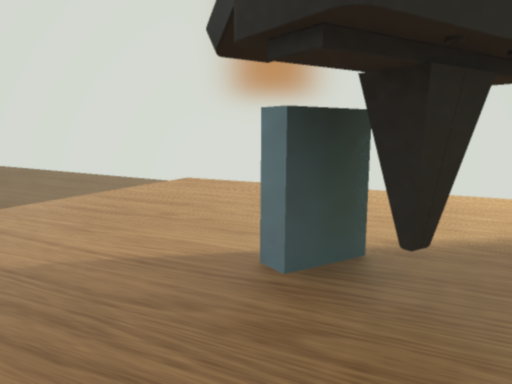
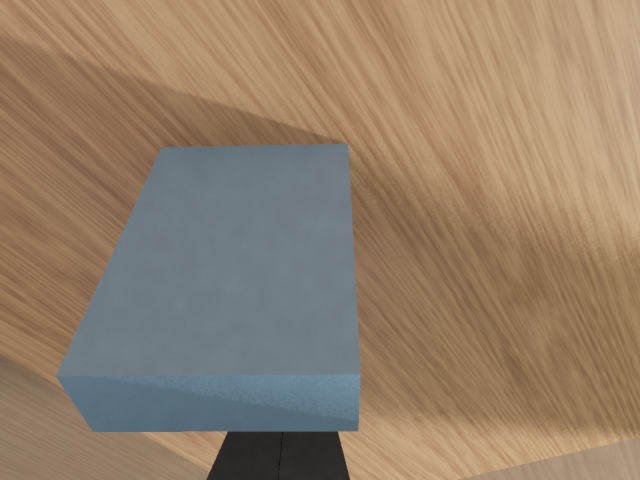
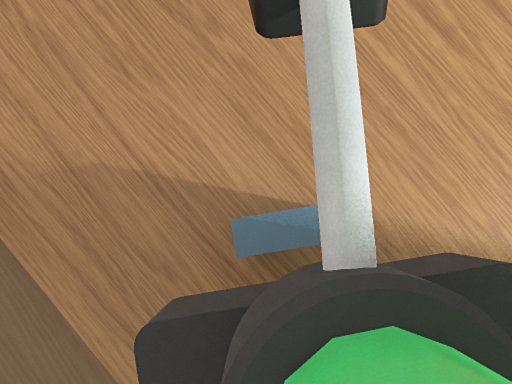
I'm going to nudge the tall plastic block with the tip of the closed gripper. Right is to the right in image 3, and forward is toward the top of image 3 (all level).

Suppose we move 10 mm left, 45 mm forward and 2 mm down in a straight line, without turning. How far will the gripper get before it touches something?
About 25 mm
